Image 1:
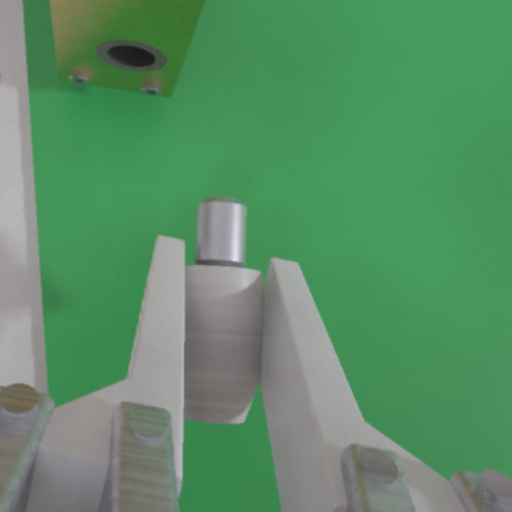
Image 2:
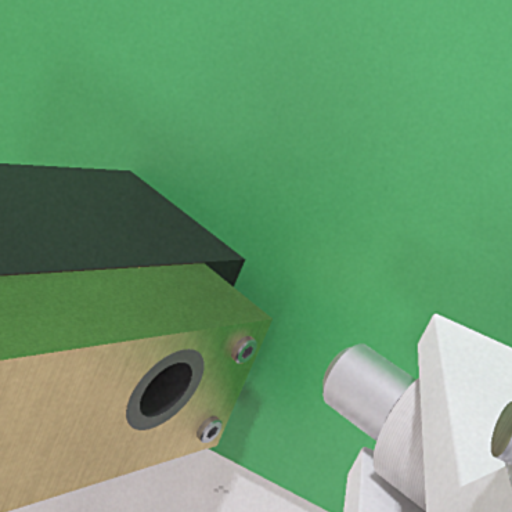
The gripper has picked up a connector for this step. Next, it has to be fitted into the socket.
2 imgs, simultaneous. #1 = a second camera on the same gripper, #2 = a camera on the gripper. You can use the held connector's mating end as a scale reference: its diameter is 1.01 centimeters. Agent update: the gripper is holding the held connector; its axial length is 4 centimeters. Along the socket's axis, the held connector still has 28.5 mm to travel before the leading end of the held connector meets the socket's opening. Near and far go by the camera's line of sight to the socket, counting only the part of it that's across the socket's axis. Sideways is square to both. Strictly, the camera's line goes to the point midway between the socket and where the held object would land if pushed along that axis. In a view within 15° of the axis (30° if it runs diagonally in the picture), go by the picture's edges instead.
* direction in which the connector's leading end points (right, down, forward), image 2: [-0.77, -0.37, 0.52]
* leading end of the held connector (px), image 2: [339, 368]
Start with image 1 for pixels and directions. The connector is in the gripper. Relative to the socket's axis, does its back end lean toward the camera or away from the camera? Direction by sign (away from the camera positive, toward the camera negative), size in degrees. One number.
0
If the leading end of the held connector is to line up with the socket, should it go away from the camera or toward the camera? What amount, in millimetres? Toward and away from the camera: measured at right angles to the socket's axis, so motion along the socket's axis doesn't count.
toward, 2.3 mm
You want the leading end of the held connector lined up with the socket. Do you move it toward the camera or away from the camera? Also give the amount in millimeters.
toward, 2.3 mm
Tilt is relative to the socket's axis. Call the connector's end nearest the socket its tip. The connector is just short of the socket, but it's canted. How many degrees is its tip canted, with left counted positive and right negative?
+3°
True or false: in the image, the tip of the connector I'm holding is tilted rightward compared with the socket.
False
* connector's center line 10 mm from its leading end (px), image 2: [390, 405]
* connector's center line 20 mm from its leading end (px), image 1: [218, 303]
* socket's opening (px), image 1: [131, 56]
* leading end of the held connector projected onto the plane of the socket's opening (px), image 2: [218, 271]
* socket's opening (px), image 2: [166, 389]
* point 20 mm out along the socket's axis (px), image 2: [243, 463]
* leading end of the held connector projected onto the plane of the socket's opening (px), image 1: [233, 73]
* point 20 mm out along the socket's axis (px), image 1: [117, 143]
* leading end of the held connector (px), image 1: [221, 199]
